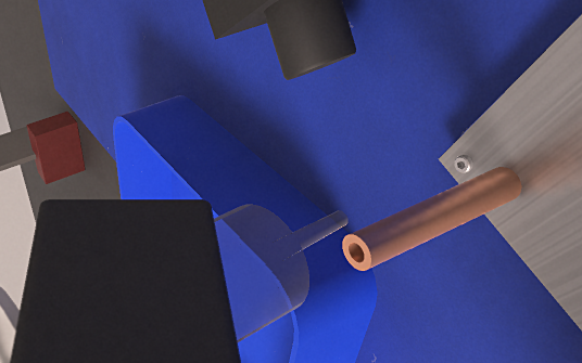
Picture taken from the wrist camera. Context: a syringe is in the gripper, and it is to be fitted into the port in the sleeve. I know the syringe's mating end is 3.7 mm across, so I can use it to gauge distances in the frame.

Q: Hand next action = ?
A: Tilt the syringe's tail end 3° toward the top of the picture and 8° to the far side, pivoting on its tip. Shift the syringe 7.4 mm toward the bottom of the picture and 15.5 mm to the far side. Then guide it straight in.

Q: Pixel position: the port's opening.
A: (356, 252)

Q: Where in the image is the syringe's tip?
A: (341, 218)

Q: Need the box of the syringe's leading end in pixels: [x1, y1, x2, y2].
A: [334, 210, 348, 225]

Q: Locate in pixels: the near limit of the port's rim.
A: (362, 250)

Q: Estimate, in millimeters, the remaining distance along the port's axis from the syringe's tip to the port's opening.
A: 10.3 mm

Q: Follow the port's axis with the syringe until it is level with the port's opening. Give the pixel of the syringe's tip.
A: (385, 198)

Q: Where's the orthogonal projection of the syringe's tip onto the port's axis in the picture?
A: (317, 270)

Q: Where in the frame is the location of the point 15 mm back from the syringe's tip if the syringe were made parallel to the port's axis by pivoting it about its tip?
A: (273, 248)
